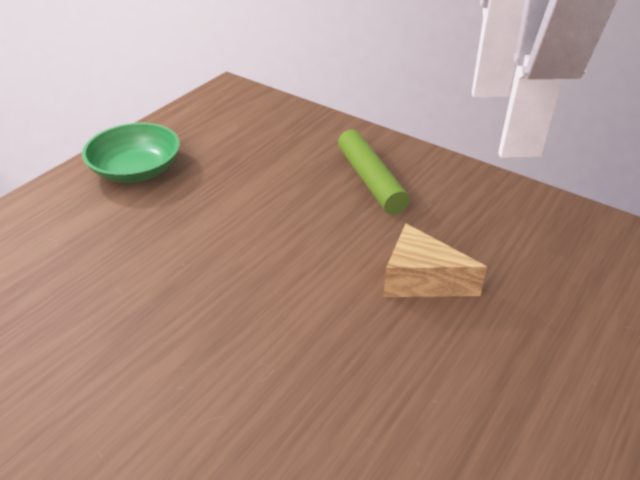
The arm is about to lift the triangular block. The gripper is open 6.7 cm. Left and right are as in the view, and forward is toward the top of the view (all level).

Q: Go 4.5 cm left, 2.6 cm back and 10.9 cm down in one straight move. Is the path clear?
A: No
